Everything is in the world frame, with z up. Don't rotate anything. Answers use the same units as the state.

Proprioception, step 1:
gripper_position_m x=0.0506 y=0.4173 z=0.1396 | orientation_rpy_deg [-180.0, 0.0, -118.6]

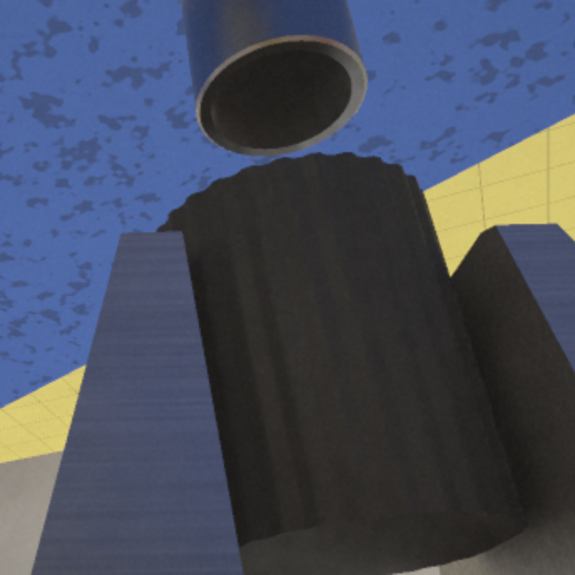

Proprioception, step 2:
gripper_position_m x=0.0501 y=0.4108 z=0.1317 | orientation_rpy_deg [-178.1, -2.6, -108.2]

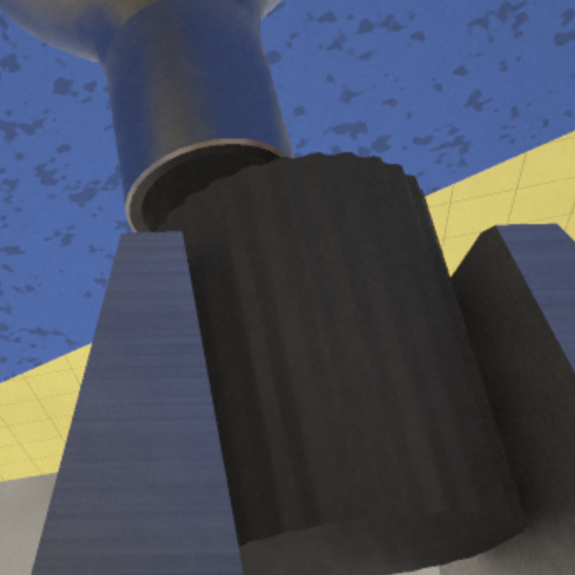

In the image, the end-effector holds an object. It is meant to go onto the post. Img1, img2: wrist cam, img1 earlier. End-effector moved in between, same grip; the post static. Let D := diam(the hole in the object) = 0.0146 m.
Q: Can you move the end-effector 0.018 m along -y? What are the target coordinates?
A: x=0.0501 y=0.3928 z=0.1317

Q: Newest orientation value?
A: [-178.1, -2.6, -108.2]
